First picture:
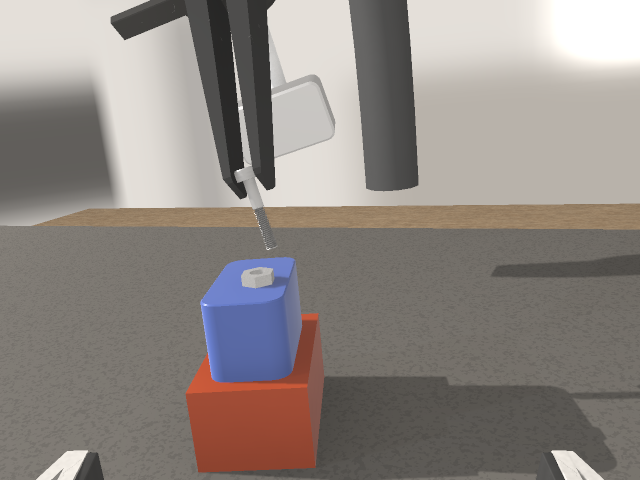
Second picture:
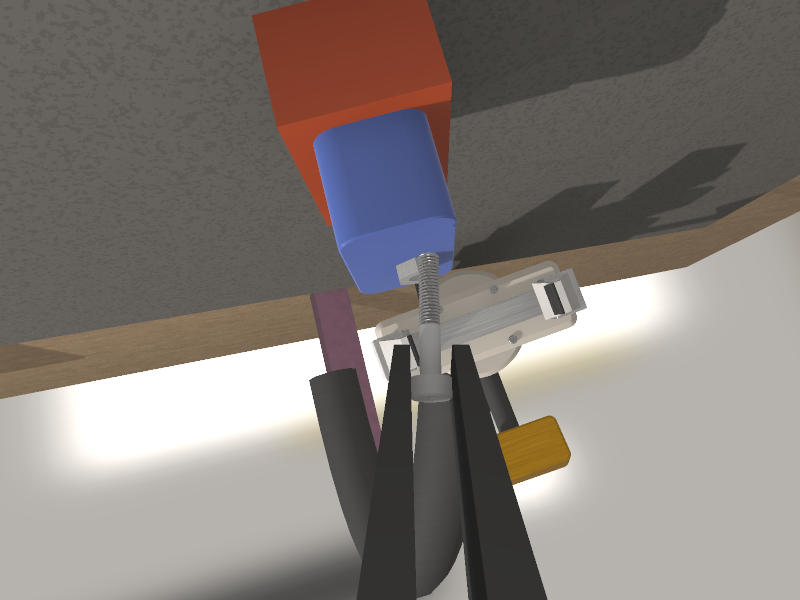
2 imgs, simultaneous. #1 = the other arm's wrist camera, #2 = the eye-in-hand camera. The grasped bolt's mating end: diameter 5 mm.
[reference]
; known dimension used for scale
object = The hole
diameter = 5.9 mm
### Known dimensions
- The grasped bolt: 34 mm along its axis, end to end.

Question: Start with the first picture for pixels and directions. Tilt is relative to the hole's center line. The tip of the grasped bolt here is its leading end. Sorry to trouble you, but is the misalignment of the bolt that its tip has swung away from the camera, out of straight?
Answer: No
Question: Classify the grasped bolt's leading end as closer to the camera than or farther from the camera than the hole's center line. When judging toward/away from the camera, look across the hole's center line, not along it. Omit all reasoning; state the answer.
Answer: Farther
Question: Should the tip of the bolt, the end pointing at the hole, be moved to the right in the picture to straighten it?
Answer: No
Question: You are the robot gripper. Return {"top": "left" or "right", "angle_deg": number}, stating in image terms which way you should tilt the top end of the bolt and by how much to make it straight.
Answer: {"top": "right", "angle_deg": 12.5}
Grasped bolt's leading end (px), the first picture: (272, 248)
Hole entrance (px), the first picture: (257, 272)
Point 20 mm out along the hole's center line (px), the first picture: (251, 219)
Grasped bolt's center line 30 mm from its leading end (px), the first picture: (248, 178)
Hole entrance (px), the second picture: (419, 277)
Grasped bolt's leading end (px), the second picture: (428, 256)
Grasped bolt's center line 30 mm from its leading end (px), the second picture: (430, 380)
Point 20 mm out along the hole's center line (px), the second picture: (437, 345)
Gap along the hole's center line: 2.2 mm
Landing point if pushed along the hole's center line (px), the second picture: (426, 247)
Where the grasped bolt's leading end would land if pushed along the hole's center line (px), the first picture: (273, 253)
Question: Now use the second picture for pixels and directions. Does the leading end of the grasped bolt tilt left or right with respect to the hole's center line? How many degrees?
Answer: Right, 13.4°
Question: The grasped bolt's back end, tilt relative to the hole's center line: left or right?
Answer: Left
